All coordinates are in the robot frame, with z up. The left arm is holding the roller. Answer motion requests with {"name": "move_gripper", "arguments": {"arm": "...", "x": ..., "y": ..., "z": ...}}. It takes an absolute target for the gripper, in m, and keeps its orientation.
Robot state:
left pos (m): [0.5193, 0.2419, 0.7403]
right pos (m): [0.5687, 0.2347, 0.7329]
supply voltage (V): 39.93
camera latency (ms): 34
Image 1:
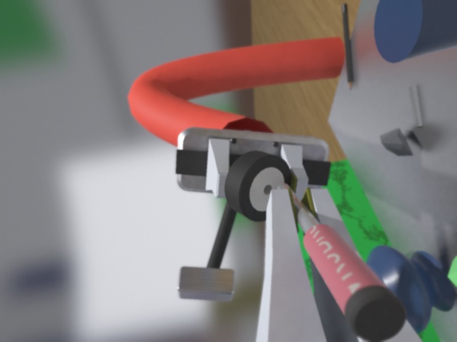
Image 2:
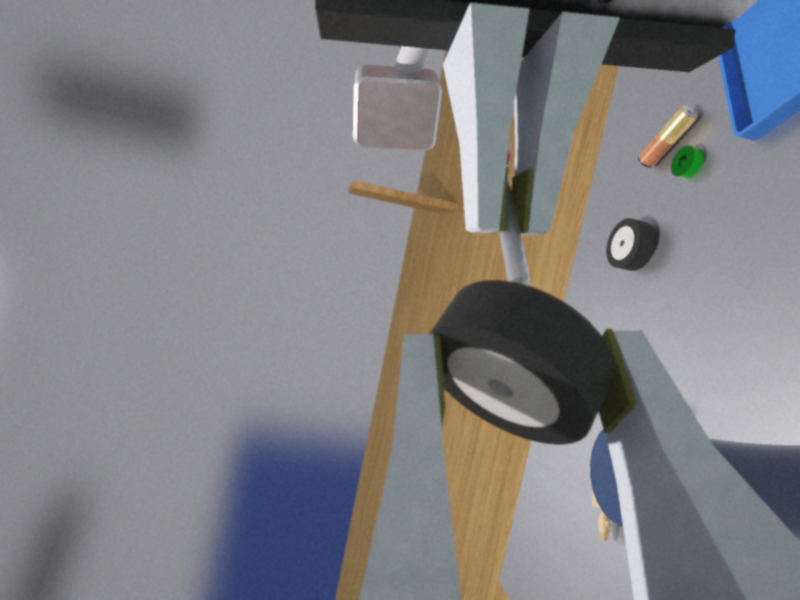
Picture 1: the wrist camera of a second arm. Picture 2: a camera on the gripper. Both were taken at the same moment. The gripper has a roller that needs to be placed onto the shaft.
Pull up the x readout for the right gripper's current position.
0.5687
